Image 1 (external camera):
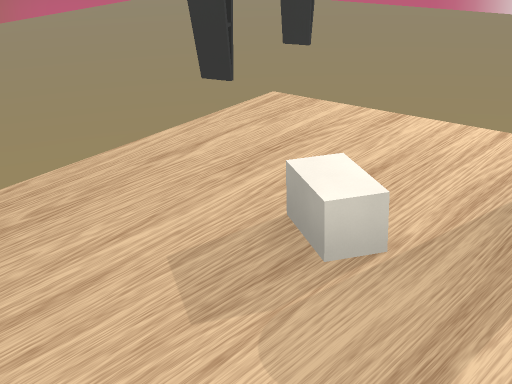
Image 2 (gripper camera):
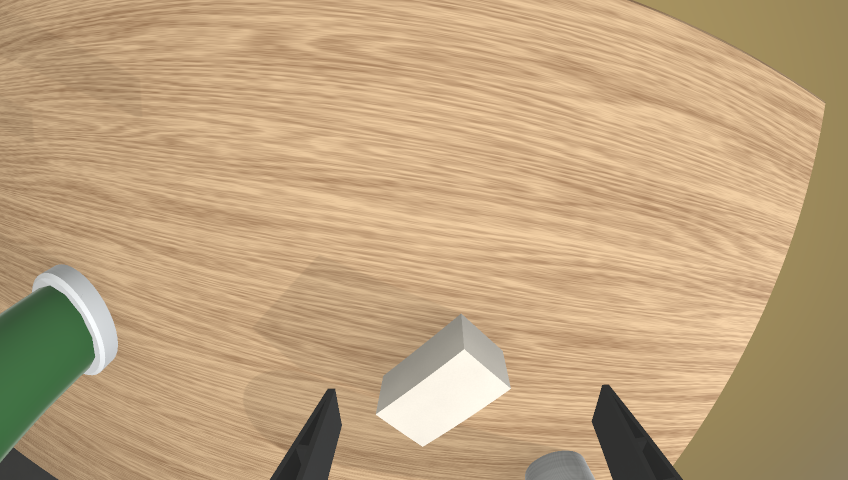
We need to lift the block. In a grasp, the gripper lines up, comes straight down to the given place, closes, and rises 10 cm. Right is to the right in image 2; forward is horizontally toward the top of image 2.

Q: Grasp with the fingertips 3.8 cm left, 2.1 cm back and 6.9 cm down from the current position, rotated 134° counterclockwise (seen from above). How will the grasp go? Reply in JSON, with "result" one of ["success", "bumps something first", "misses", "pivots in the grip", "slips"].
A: {"result": "bumps something first"}
